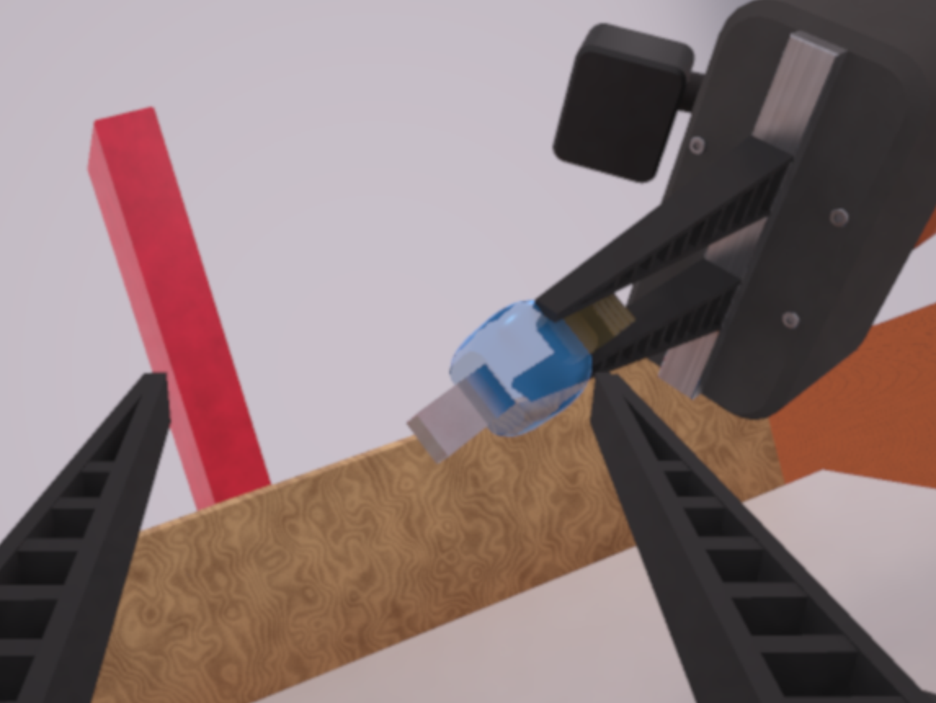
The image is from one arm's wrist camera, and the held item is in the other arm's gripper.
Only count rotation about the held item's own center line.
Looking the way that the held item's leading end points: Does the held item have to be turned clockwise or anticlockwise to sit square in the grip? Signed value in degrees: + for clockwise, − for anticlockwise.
29
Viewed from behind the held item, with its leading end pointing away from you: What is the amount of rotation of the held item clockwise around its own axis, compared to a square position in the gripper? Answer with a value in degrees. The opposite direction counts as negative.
-29
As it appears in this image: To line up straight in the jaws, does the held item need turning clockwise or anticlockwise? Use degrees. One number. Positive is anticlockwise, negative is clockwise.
29
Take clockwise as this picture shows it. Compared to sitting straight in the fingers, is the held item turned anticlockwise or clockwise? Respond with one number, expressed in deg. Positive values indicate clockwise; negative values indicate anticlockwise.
29
